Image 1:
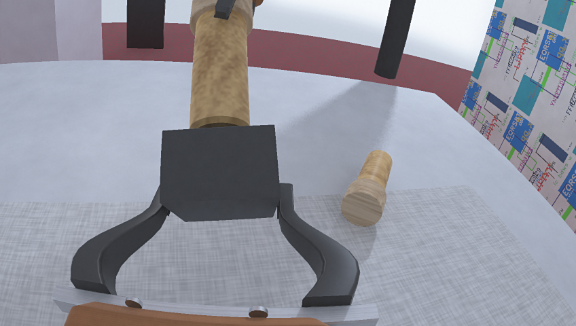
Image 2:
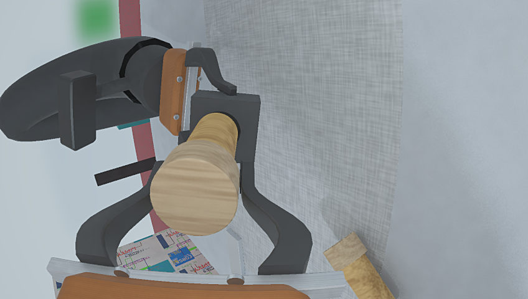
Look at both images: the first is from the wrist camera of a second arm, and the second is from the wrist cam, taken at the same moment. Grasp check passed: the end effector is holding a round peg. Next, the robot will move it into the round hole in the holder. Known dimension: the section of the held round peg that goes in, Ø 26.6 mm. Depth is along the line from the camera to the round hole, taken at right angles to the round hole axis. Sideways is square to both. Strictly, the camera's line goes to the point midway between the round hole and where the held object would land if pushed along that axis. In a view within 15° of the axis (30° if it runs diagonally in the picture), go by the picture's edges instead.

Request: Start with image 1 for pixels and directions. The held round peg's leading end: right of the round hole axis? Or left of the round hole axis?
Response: left

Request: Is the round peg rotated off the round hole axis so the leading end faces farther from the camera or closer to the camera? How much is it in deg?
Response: 0 degrees

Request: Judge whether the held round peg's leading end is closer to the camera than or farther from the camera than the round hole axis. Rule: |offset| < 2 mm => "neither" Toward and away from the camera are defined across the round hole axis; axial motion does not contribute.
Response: neither

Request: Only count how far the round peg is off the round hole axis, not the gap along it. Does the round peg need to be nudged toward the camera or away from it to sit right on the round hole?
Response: Away from it
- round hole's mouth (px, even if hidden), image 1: (222, 146)
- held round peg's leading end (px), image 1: (219, 134)
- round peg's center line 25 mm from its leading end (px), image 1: (219, 85)
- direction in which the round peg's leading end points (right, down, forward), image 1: [0.09, 0.95, -0.31]
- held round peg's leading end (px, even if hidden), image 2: (216, 132)
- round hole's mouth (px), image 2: (219, 131)
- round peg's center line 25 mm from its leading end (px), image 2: (211, 146)
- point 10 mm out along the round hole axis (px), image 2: (218, 136)
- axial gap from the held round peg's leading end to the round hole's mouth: 5 mm
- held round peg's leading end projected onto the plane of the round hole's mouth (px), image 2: (217, 130)
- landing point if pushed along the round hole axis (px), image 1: (220, 145)
